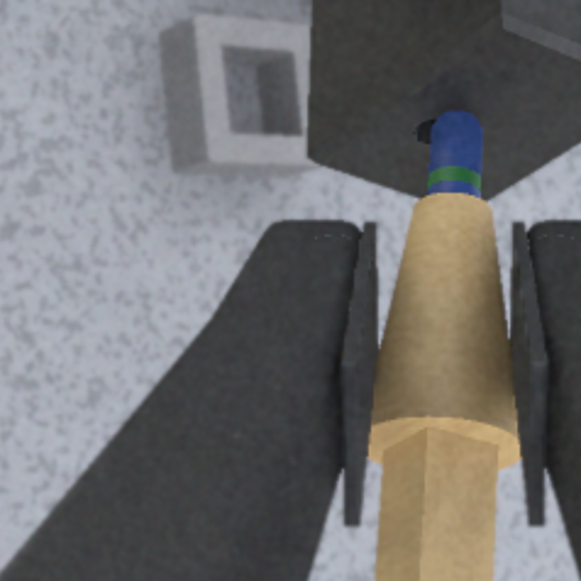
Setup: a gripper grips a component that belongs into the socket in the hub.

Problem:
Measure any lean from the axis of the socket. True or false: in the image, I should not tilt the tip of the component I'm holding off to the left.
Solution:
False

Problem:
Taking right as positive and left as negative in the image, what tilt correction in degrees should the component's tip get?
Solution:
-3°

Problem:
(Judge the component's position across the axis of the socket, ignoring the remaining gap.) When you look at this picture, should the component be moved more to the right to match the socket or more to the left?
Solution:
left

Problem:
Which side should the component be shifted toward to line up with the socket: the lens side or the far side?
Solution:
the far side

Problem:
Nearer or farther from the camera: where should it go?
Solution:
farther
